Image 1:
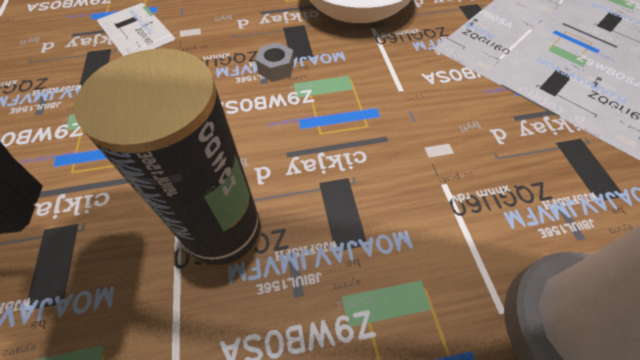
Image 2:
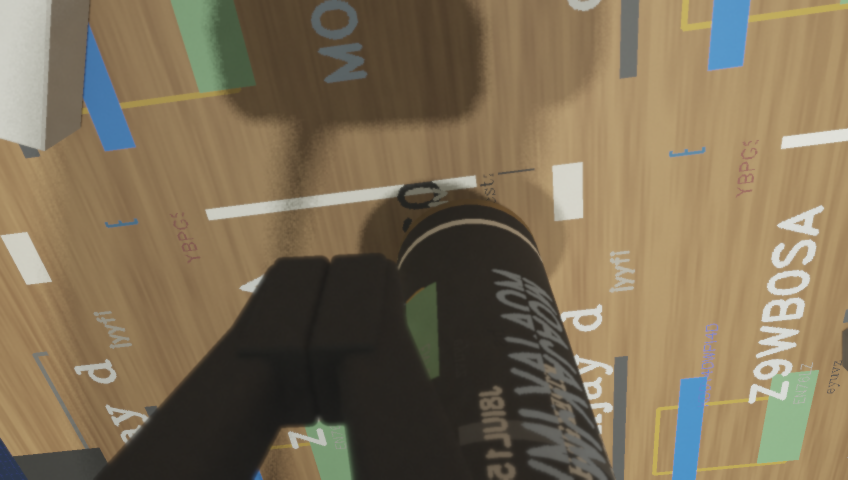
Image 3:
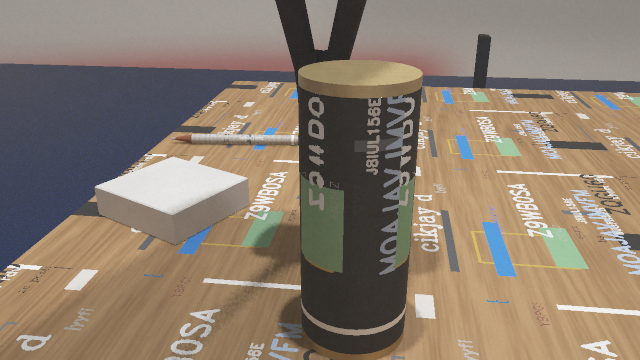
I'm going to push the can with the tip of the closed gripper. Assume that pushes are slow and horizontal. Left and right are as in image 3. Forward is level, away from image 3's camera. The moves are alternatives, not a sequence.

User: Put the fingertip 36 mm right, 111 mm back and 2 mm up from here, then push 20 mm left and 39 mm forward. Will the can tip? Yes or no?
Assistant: Yes

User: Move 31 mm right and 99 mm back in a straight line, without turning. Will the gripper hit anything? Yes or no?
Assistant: Yes

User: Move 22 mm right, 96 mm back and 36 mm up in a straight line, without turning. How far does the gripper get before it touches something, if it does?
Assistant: About 31 mm

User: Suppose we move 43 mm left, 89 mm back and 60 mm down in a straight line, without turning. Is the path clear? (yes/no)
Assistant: no
